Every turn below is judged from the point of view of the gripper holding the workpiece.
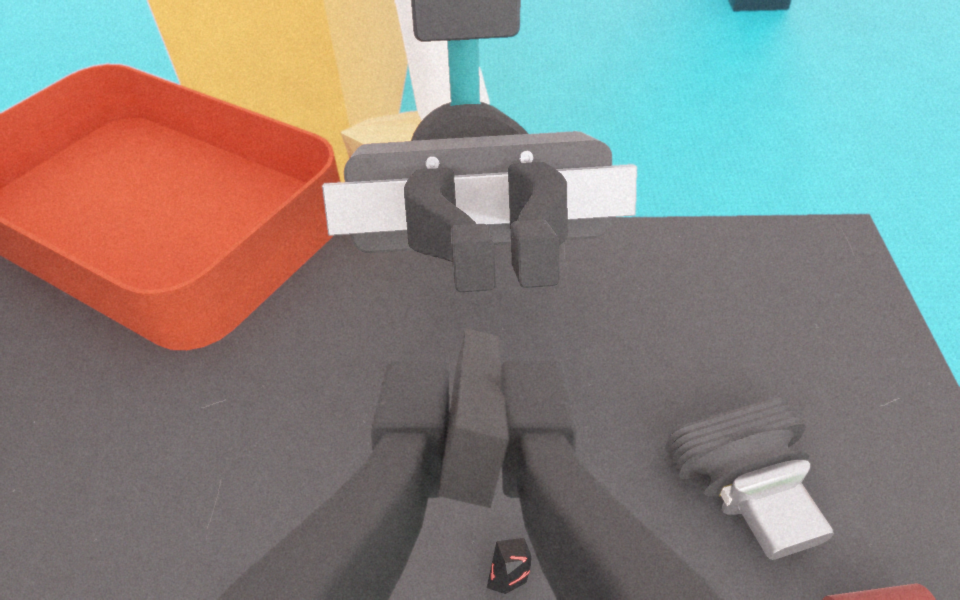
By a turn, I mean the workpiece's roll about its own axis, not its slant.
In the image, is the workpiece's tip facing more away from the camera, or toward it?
away
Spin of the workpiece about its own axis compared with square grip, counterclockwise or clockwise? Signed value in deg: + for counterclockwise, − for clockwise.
-14
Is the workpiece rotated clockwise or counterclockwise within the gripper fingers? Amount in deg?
clockwise, 14 degrees
